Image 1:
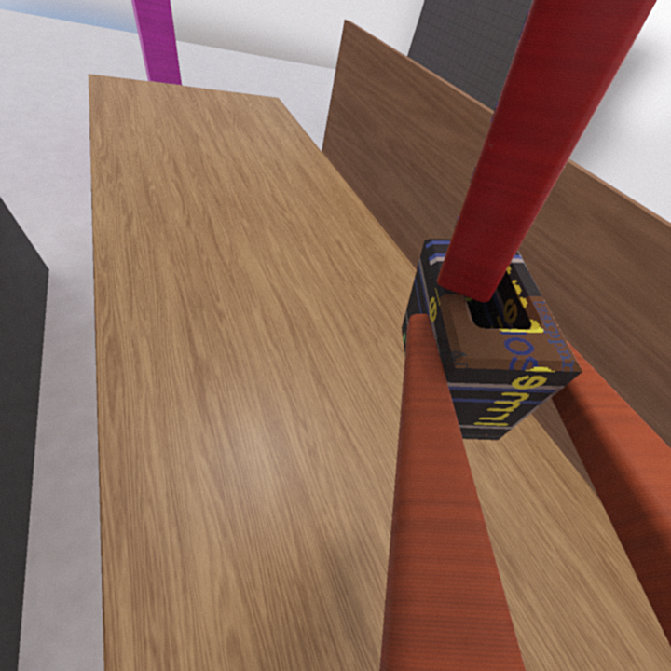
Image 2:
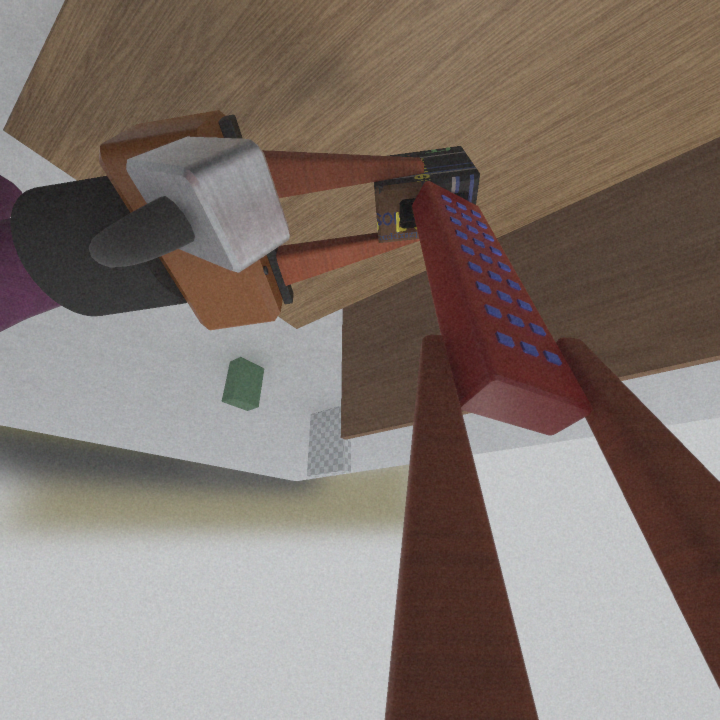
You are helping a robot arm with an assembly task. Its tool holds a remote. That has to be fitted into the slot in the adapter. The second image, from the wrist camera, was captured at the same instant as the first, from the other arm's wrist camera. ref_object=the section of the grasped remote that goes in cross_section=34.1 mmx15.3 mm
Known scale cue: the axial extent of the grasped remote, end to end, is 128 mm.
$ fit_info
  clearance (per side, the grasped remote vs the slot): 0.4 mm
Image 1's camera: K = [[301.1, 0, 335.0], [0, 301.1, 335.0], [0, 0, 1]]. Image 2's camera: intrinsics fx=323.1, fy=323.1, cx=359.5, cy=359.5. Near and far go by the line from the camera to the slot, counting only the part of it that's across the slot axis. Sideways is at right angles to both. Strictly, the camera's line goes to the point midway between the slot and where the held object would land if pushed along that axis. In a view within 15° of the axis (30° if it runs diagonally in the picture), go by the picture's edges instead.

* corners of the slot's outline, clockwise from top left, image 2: (399, 201), (467, 193), (463, 223), (400, 230)
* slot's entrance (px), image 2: (432, 212)
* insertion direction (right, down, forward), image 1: [0.01, 0.61, 0.79]
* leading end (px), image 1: (477, 263)
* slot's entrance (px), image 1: (489, 281)
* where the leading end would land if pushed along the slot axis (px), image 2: (445, 206)
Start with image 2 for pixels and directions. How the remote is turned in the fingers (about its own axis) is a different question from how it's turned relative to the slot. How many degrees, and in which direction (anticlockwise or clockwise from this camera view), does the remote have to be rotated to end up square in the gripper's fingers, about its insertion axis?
23°, anticlockwise
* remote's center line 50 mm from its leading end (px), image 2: (464, 255)
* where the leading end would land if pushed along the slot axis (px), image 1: (475, 266)
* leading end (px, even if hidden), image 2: (445, 207)
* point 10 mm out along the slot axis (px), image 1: (504, 254)
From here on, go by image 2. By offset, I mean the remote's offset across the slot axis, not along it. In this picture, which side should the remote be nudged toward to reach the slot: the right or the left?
It should be nudged toward the left.
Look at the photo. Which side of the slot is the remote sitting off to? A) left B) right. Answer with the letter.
B
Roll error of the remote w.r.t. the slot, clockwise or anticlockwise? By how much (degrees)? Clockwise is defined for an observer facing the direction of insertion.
clockwise, 31 deg
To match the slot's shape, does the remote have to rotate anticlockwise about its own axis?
yes
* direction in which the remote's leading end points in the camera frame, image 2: [0.02, -0.73, 0.68]
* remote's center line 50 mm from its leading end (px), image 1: (577, 44)
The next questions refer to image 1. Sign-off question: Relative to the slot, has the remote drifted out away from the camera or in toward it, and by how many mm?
Out away from the camera, 5 mm
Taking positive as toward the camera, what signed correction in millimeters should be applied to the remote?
+5 mm
